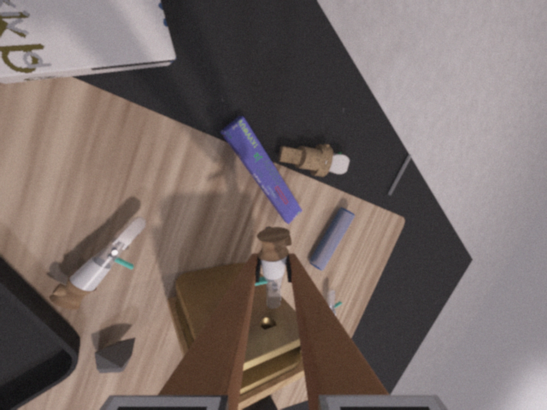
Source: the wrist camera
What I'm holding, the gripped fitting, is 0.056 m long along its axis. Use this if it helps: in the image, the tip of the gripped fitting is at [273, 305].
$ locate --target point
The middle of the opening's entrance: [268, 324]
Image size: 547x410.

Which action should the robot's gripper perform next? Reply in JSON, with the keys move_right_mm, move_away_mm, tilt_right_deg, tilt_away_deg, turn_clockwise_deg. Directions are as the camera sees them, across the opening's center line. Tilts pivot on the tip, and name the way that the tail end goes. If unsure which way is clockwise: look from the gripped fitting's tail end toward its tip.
{"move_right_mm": -1.5, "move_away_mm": -12.3, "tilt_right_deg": 5, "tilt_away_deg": 20, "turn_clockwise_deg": -16}
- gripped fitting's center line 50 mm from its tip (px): [273, 243]
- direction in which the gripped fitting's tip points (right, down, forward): [0.00, 0.80, 0.60]
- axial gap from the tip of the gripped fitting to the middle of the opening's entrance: 2.1 mm
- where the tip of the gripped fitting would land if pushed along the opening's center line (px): [273, 308]
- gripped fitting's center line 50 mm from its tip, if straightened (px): [285, 224]
